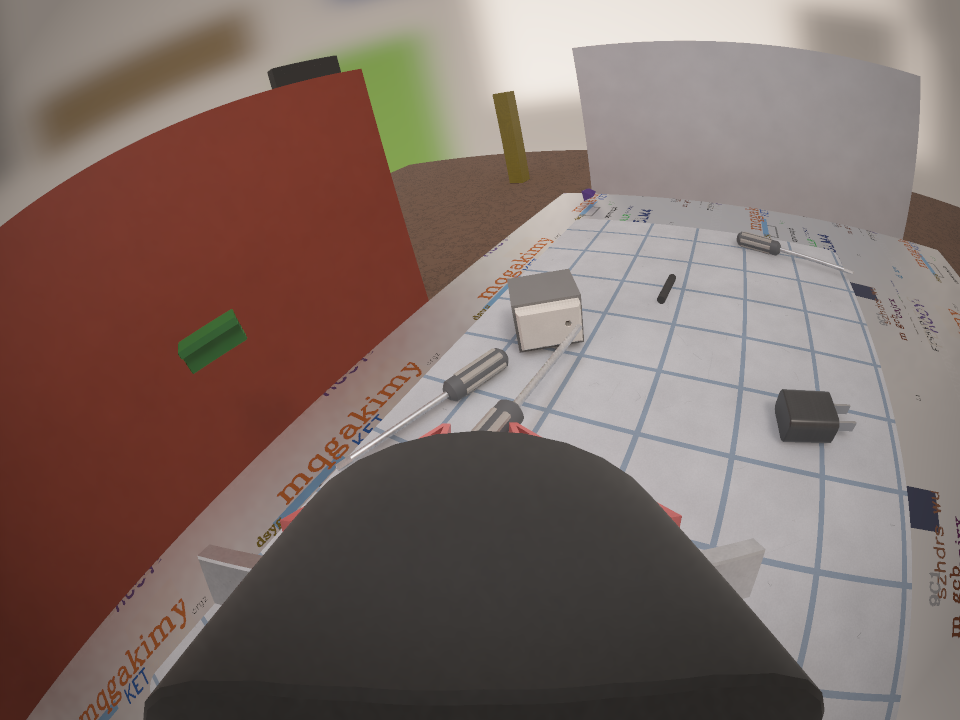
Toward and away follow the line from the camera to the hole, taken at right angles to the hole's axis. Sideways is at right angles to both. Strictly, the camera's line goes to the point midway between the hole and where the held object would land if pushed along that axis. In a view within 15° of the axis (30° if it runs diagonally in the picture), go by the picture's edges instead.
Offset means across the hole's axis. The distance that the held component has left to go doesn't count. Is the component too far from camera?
No
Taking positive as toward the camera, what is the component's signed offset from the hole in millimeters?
+4 mm
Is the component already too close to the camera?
Yes
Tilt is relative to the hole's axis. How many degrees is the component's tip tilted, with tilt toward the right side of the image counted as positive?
32°
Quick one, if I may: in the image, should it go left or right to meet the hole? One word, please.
left
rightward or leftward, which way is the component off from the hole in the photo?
rightward
